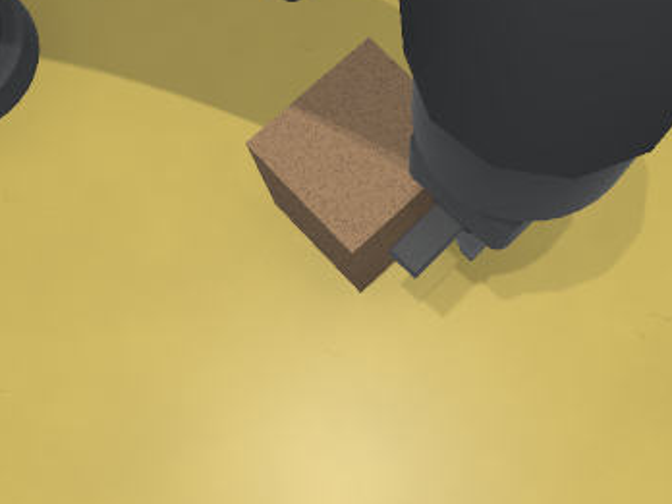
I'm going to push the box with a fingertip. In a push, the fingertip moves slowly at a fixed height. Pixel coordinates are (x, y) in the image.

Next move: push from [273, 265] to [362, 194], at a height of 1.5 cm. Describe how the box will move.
It slides along with almost no turn.
